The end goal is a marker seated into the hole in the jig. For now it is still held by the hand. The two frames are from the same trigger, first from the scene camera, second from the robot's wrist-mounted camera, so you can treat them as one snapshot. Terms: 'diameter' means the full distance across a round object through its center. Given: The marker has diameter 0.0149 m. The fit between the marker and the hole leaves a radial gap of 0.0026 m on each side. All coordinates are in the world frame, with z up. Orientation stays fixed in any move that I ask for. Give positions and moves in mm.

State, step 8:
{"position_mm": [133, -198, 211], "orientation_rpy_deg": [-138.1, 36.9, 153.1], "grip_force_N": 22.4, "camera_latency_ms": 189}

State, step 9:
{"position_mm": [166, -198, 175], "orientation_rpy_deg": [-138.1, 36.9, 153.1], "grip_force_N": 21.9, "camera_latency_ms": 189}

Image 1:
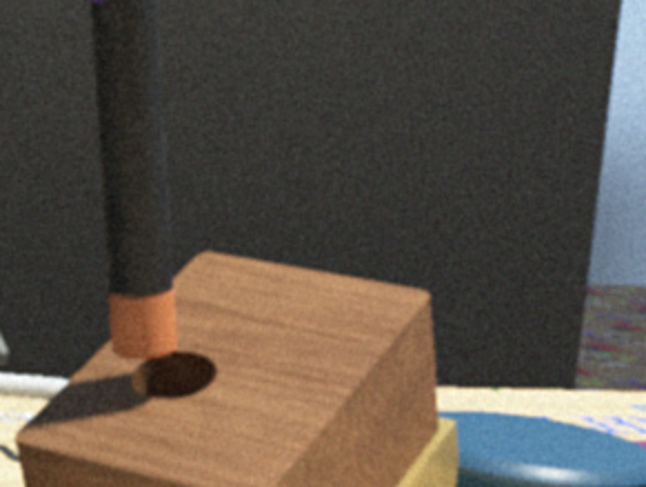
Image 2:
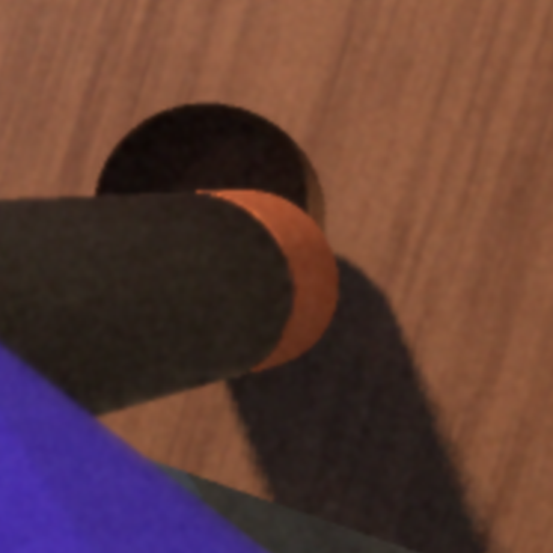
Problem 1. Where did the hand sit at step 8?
[133, -198, 211]
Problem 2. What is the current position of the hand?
[166, -198, 175]
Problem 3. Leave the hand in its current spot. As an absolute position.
[166, -198, 175]
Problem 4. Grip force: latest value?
21.9 N
